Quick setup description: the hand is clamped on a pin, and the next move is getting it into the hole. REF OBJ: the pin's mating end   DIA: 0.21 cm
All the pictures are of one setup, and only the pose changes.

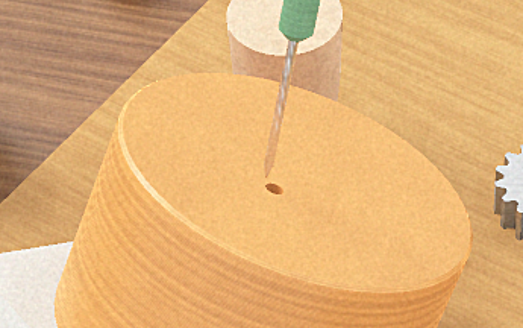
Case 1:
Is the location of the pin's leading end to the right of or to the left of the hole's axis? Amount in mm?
Left, 2.6 mm
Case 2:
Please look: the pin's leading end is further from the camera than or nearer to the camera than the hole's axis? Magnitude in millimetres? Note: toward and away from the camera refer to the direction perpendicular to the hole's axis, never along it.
Nearer, 1.0 mm
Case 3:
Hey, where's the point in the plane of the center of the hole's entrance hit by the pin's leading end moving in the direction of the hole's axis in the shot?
(262, 186)

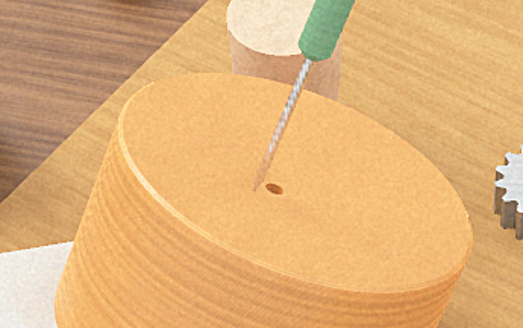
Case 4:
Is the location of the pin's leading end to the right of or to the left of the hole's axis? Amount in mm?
Left, 3.8 mm
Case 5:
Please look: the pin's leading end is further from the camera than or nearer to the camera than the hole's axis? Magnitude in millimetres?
Nearer, 5.0 mm
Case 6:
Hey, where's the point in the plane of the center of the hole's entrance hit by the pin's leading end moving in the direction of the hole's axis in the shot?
(253, 192)

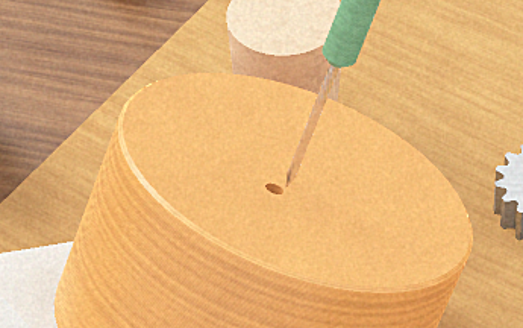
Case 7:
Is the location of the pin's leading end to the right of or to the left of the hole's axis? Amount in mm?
Right, 2.1 mm
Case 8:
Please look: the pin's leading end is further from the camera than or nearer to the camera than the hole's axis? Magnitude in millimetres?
Further, 2.4 mm
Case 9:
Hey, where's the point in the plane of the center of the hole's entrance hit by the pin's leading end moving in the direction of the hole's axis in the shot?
(286, 187)

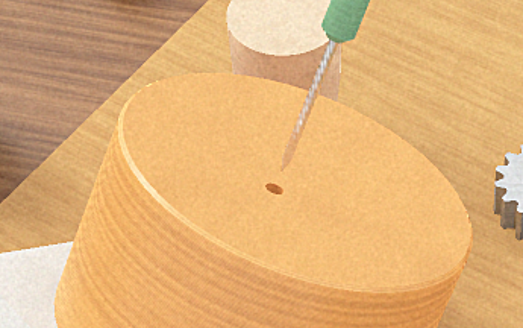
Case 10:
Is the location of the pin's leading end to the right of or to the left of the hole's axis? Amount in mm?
0.0 mm
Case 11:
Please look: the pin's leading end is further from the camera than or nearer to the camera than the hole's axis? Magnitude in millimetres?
0.0 mm
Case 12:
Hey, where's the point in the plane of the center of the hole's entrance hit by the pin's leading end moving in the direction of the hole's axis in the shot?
(274, 188)

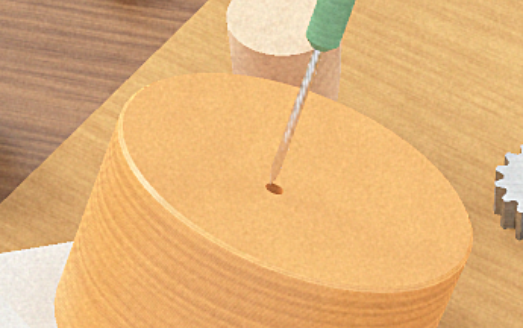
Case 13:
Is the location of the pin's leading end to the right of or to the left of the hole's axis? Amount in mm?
Left, 1.2 mm
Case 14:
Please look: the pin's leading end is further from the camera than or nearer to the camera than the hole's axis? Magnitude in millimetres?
Nearer, 0.8 mm
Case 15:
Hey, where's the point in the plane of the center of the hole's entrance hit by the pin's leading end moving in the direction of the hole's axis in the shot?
(268, 188)

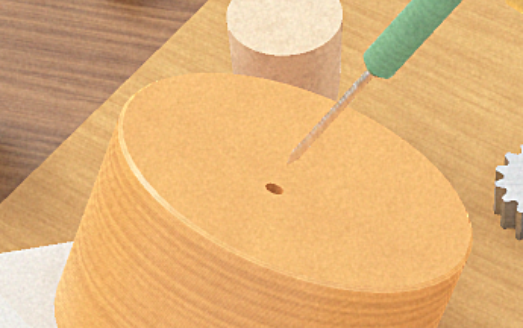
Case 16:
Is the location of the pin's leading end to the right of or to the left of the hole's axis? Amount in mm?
Right, 0.5 mm
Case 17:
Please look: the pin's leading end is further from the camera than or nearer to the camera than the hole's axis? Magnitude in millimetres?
Nearer, 0.2 mm
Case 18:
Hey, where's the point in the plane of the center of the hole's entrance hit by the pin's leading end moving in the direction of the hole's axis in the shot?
(276, 190)

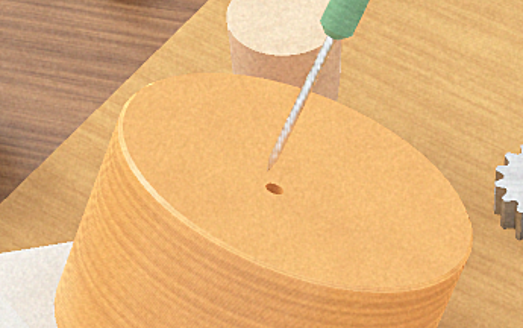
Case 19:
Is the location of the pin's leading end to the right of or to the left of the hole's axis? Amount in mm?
Left, 2.8 mm
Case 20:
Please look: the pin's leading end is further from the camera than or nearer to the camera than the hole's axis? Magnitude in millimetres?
Nearer, 3.5 mm
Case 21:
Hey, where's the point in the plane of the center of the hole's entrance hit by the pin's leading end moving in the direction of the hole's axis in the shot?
(259, 191)

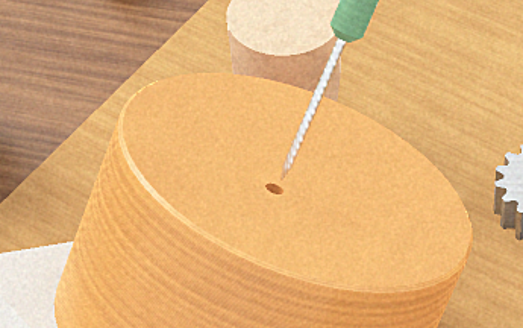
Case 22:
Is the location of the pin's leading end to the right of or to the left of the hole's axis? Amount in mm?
Right, 0.6 mm
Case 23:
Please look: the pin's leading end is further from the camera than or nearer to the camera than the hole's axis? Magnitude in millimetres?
Nearer, 1.6 mm
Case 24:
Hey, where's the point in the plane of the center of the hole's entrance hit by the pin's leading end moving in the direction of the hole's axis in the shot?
(275, 193)
